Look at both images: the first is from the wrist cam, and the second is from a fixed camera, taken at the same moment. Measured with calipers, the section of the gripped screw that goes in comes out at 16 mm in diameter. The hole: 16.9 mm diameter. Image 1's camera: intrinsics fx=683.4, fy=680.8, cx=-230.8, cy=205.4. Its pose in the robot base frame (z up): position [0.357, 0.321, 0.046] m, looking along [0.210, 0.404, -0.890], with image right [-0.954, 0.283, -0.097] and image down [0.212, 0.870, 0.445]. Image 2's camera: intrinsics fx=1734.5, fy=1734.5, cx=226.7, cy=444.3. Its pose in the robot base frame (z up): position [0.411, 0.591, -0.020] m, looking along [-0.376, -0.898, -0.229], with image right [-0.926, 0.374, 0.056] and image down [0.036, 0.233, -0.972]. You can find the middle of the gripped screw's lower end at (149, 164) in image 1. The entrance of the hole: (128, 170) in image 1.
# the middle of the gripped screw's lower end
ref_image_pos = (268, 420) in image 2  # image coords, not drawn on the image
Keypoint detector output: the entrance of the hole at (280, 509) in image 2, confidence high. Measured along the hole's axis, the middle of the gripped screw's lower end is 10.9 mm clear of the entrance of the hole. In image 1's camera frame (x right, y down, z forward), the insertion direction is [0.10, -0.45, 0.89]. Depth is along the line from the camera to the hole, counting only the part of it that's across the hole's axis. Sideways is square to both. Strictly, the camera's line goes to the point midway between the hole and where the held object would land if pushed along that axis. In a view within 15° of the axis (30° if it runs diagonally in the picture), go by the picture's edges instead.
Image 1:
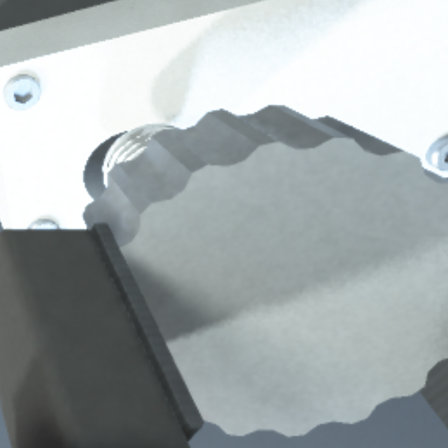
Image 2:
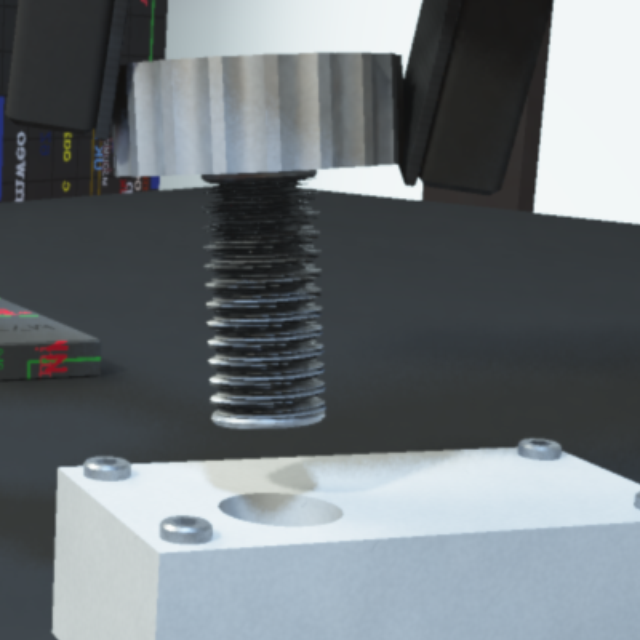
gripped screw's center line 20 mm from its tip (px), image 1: (192, 208)
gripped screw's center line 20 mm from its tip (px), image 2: (262, 272)
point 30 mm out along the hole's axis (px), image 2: (295, 286)
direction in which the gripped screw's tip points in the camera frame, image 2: [0.04, 0.98, 0.17]
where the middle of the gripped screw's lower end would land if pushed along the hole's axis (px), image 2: (263, 497)
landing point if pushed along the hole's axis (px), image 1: (127, 142)
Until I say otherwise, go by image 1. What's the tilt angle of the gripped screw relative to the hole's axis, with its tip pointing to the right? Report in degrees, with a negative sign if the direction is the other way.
1
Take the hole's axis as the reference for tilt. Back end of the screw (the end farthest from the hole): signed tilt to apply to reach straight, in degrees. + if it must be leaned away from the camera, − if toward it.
6°
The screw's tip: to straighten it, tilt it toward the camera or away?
Toward, by 6°.
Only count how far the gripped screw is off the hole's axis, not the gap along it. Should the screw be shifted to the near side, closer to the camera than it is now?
No
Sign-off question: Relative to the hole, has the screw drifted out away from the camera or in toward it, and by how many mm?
In toward the camera, 5 mm
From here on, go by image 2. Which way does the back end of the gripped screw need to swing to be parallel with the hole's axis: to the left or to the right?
right
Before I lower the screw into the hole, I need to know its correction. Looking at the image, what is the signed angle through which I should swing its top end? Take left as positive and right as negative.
-6°
